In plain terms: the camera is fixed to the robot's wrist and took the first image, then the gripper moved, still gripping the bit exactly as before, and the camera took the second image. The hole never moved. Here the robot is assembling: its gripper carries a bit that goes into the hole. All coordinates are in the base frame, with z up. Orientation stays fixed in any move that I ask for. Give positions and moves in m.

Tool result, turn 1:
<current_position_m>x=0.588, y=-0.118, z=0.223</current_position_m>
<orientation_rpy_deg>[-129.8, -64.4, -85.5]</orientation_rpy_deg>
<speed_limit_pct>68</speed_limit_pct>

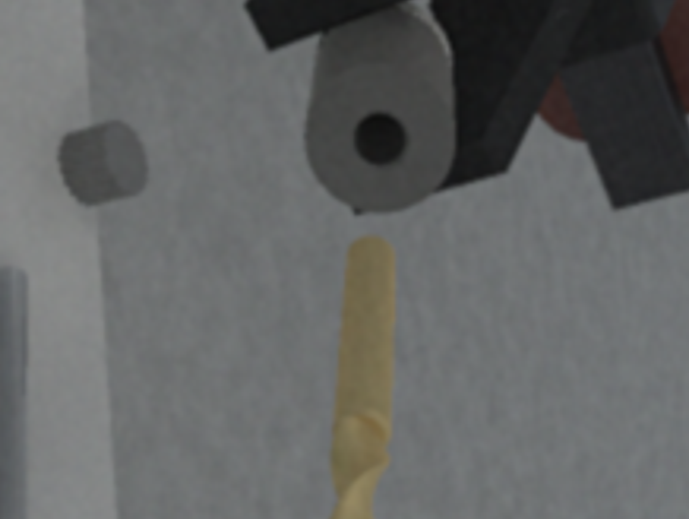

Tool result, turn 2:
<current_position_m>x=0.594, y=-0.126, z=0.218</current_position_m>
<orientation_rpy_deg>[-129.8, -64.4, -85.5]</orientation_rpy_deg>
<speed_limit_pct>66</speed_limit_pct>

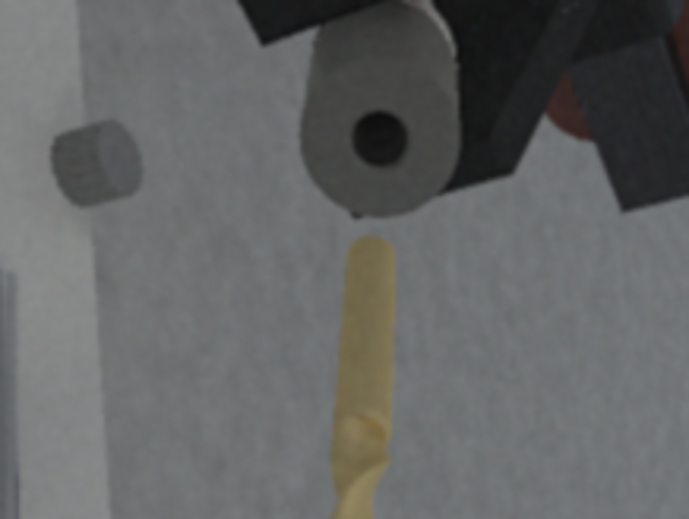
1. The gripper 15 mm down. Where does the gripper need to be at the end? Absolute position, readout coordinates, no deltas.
x=0.594, y=-0.126, z=0.203
